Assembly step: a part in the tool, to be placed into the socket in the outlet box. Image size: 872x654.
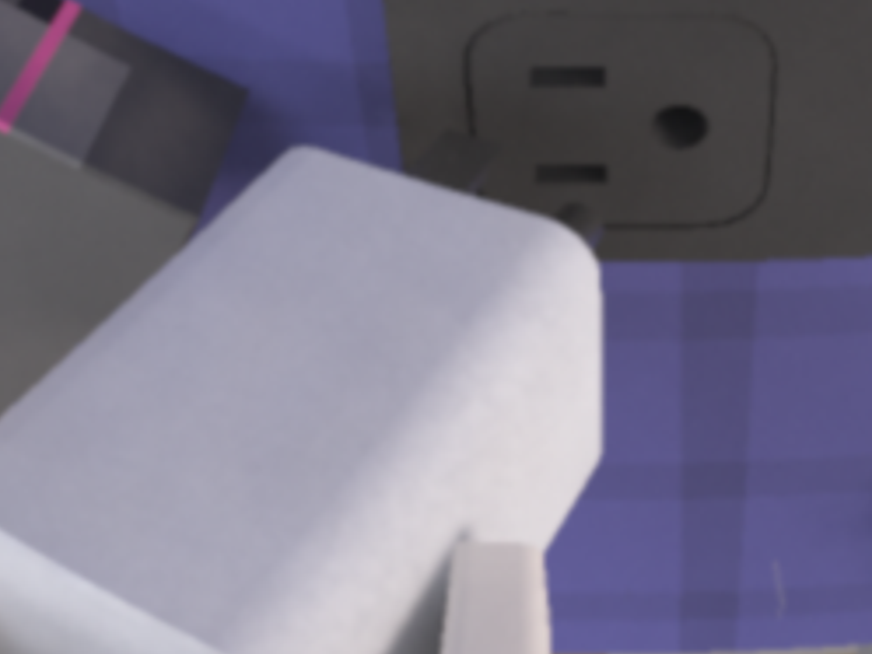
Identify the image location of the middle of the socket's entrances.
(620, 127)
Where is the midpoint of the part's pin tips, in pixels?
(527, 204)
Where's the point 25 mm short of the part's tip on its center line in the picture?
(400, 367)
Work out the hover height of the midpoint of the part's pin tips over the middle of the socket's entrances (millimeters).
6.7
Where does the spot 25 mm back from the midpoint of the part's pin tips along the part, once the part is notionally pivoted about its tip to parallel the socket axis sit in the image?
(508, 396)
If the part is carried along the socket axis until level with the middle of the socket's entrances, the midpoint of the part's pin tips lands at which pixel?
(531, 160)
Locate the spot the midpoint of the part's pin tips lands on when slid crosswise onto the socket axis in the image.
(619, 171)
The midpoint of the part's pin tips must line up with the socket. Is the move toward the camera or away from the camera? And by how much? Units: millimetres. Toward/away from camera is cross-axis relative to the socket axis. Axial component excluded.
5.1 mm toward
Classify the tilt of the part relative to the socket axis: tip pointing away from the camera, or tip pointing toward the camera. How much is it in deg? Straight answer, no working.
2° away
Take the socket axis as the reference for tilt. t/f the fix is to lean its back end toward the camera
false
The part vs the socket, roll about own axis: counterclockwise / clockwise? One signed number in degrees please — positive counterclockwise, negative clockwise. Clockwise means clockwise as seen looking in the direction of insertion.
0
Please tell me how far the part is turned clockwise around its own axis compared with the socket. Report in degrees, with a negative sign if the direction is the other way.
0
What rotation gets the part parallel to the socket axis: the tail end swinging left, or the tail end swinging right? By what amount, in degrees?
22° right
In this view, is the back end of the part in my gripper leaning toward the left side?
Yes
